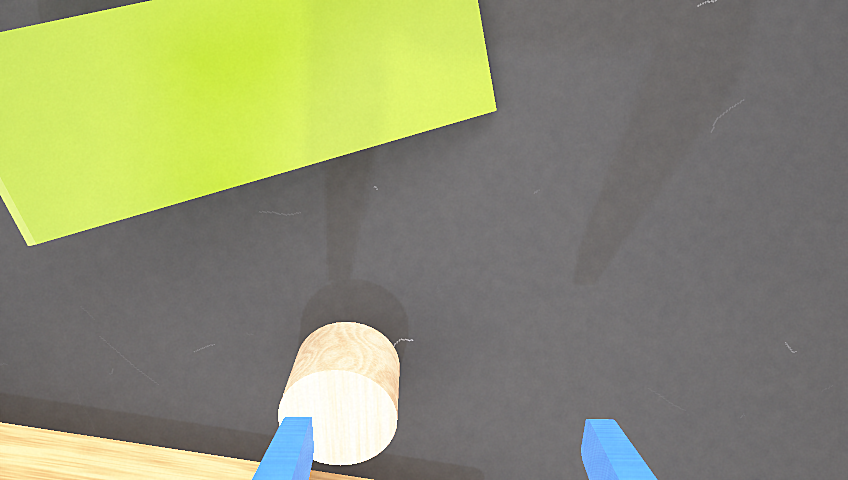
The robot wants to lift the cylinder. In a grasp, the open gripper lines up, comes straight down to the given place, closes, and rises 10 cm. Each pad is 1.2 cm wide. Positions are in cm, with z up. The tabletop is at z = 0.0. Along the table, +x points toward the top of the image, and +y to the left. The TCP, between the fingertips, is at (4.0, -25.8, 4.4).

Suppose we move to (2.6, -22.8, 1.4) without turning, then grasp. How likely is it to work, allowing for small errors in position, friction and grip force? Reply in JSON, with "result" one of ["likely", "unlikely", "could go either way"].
{"result": "likely"}

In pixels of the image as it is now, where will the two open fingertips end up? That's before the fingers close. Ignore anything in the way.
(236, 401) and (455, 403)

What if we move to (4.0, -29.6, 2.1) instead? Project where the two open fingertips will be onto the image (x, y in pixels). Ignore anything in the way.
(456, 376) and (688, 378)
